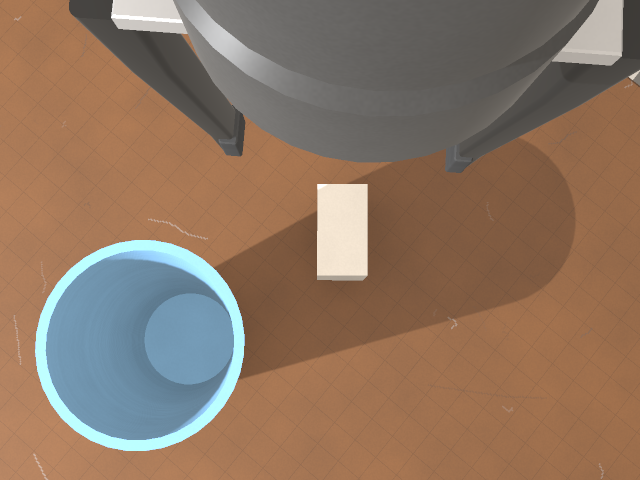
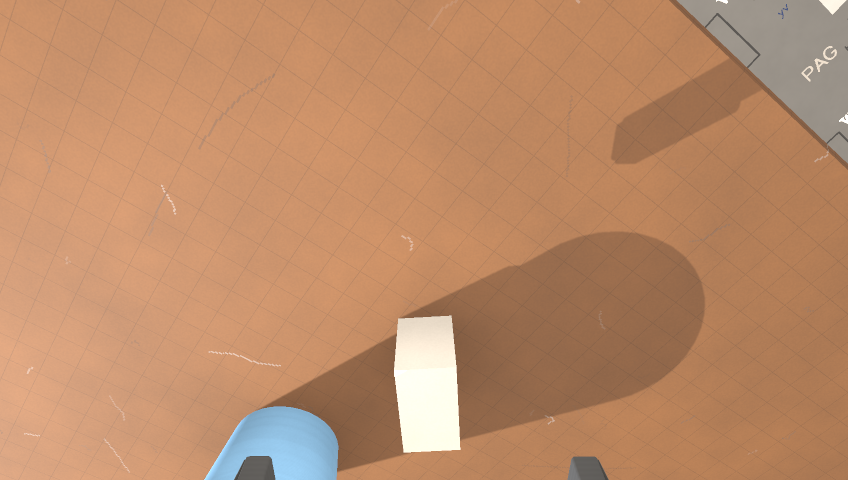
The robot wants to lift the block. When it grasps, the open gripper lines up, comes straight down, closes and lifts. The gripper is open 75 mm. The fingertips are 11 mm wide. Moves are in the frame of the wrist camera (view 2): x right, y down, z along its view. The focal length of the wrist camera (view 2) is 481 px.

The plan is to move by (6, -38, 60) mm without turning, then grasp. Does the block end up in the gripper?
No

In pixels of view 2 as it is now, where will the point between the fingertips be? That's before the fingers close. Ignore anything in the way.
(438, 297)

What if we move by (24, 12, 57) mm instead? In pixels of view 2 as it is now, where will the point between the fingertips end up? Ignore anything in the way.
(485, 433)

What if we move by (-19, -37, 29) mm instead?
(361, 313)

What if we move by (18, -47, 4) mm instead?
(489, 291)

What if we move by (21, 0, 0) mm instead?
(502, 474)

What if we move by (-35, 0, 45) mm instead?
(323, 412)
